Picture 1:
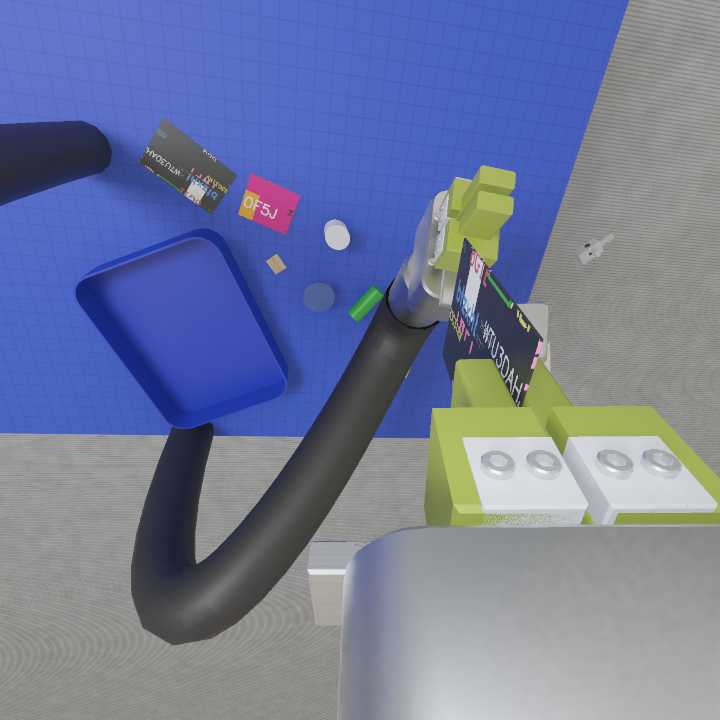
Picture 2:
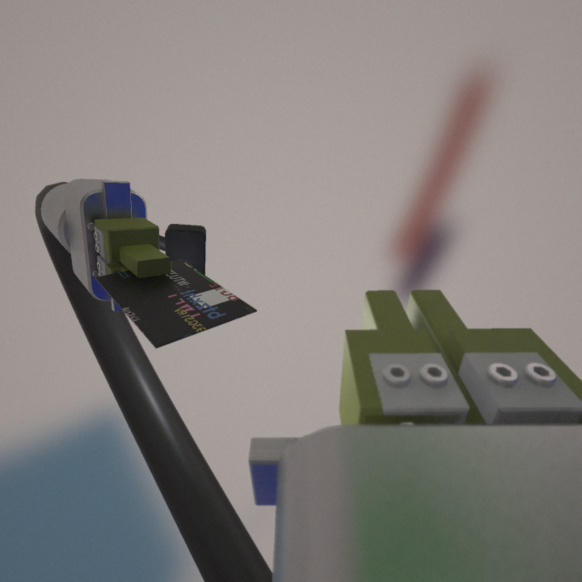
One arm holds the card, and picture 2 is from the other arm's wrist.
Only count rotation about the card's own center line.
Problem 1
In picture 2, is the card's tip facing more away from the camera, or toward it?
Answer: toward
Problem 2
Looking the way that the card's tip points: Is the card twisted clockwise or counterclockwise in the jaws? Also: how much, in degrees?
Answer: clockwise, 5°
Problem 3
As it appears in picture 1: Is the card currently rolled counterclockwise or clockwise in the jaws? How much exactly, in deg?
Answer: clockwise, 5°
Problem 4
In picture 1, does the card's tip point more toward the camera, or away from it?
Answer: away
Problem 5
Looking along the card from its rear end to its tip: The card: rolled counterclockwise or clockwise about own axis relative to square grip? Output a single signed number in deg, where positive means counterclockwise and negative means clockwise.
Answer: -5
